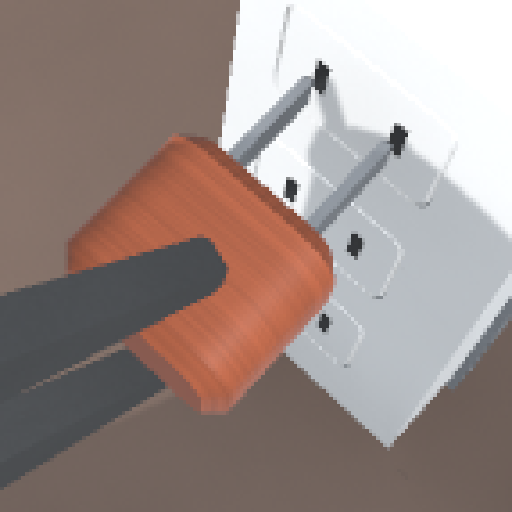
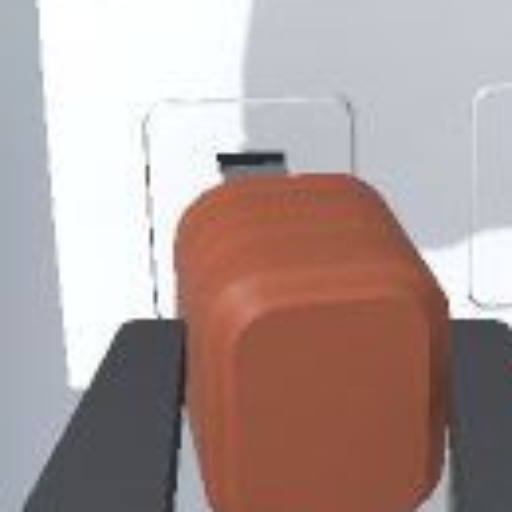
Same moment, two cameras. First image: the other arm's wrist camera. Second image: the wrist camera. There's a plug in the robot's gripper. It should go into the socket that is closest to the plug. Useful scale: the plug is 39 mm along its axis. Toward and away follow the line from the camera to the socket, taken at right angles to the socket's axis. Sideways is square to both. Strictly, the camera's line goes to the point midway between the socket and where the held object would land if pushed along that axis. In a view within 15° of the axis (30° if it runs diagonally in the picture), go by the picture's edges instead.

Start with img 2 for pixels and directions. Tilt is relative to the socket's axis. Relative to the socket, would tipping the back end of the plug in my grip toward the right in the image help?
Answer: No
